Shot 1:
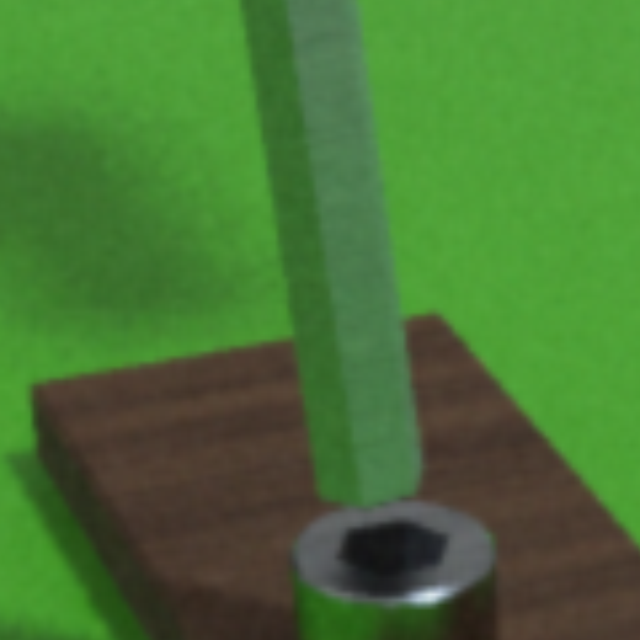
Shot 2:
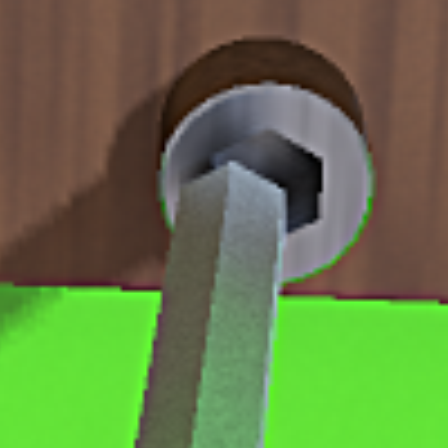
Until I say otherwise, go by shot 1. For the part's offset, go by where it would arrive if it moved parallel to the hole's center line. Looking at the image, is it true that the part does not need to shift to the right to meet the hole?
No
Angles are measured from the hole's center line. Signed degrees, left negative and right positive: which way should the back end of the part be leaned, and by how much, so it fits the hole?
+5°
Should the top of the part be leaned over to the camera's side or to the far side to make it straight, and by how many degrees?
To the camera's side, 3 degrees.
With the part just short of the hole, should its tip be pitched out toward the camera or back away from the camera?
Back away from the camera
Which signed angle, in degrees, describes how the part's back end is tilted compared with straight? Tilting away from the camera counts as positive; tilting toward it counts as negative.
+3°
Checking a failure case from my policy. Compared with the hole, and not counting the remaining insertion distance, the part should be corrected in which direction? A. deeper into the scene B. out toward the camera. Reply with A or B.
B
